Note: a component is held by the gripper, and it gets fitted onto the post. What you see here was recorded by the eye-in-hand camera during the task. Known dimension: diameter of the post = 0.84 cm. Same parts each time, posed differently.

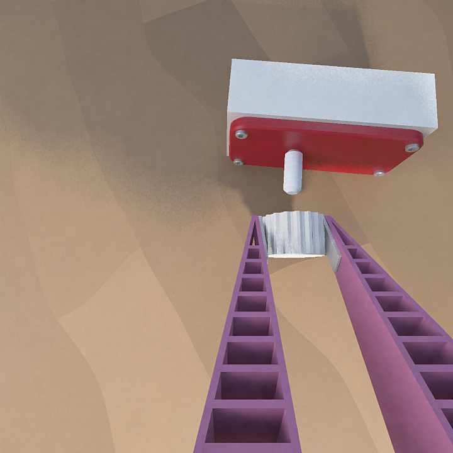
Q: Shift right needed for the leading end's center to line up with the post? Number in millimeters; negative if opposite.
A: -0.6
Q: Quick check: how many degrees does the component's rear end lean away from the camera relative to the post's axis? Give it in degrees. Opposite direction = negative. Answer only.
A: 3
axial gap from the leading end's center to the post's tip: 12.4 mm

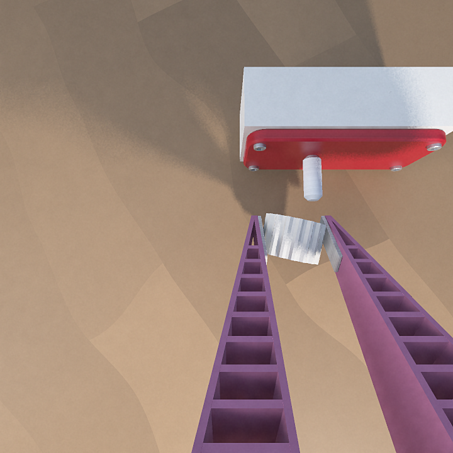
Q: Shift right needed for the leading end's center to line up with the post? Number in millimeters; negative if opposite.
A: 8.1
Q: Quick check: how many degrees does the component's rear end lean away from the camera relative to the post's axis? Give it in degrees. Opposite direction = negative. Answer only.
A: 4
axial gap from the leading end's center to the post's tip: 9.5 mm

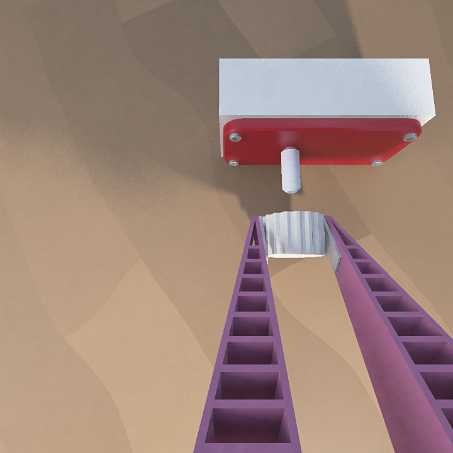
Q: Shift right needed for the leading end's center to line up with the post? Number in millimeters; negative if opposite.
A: 0.0
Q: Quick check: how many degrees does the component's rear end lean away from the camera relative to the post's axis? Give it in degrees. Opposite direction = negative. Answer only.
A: 0
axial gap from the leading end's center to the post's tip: 11.9 mm

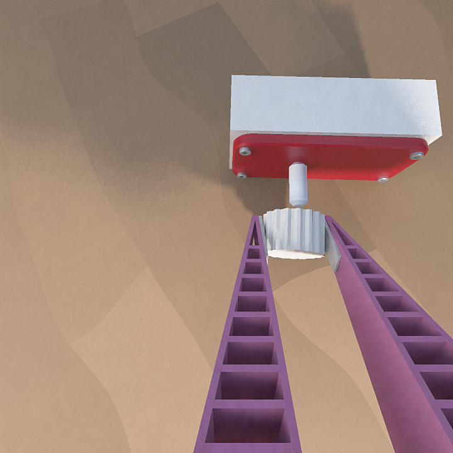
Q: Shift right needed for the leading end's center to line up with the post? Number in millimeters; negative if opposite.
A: 2.5
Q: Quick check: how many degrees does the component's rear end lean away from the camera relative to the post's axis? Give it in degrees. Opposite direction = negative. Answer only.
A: -3
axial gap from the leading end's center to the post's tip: 5.9 mm

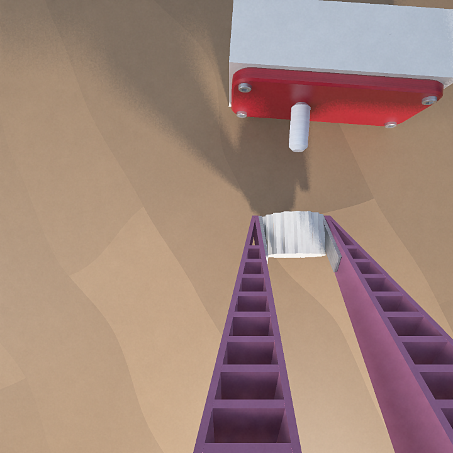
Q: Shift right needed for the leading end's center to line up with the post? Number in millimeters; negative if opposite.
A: 0.2
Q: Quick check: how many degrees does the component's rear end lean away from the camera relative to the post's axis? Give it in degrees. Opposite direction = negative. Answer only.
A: -9
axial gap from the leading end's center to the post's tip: 30.3 mm

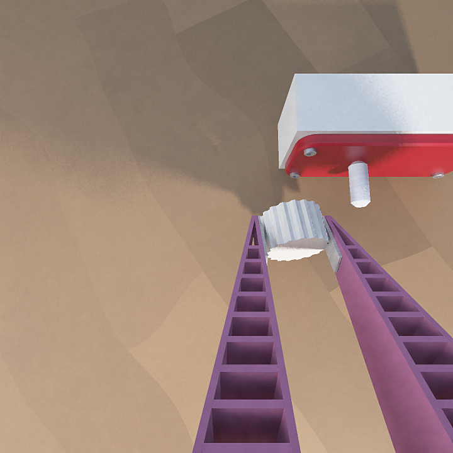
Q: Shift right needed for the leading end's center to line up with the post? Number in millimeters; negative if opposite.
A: 31.6
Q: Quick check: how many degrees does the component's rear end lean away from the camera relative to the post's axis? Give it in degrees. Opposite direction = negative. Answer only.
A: -13
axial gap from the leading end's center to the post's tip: 4.2 mm

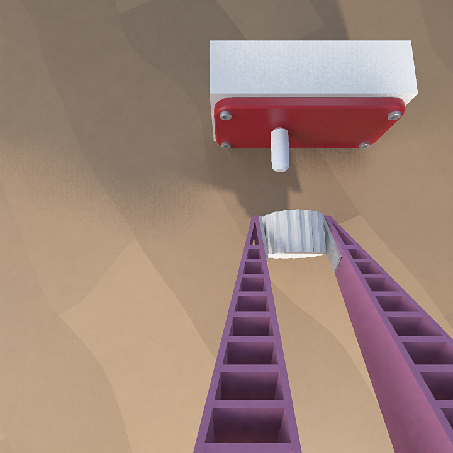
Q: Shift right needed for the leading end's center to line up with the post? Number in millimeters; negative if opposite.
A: -4.3
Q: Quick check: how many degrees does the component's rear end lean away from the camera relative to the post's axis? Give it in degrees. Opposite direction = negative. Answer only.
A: -1
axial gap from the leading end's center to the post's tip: 23.2 mm

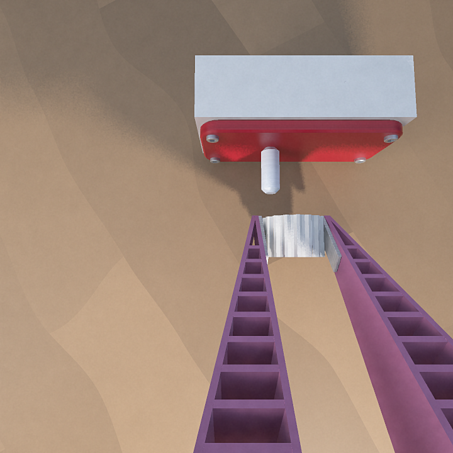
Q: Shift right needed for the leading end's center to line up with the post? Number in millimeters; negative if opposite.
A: -9.7
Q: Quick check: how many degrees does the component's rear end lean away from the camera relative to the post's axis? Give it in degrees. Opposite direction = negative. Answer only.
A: 0
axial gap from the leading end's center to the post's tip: 11.7 mm
